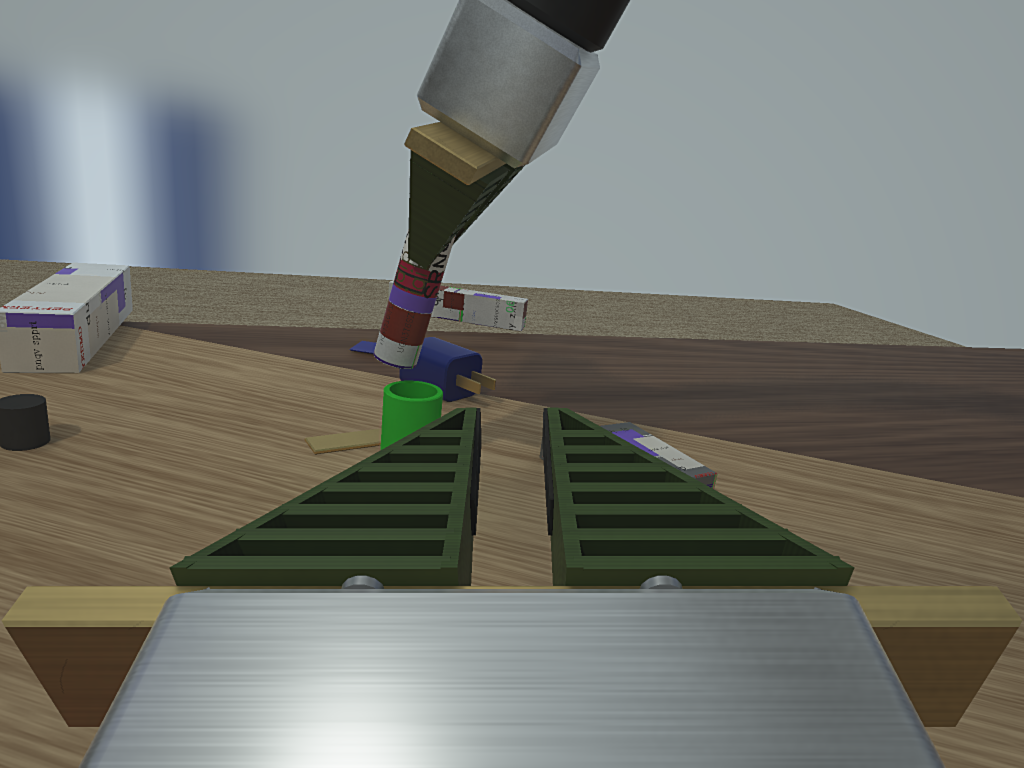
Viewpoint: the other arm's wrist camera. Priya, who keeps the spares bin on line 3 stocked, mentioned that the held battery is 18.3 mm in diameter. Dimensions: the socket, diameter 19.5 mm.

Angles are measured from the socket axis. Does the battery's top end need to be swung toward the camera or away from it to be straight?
The top end needs to be swung away from the camera.
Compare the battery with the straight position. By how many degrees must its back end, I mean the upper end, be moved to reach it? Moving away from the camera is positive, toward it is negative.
+2.3°
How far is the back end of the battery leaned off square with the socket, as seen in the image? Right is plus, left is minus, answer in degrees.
12.0°
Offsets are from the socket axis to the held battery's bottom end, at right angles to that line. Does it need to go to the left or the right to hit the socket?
right
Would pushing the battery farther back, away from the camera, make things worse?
Yes
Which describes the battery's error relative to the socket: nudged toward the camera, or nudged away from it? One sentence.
It's nudged away from the camera.
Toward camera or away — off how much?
13 mm away from the camera.
